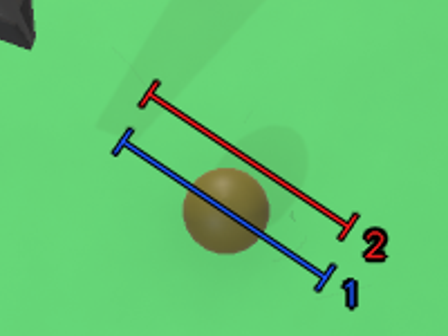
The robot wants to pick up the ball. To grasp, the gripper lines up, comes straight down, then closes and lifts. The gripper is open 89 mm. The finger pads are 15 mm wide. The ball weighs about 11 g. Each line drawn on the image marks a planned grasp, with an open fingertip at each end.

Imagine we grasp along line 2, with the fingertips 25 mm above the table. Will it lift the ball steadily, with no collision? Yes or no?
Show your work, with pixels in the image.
Open fingertips: (149, 94) and (348, 226)
Way in: clear.
The fingers overlap it by 2 mm from their tips.
They meet a corner or a slope.
That's too steep for friction to hold.
Answer: No
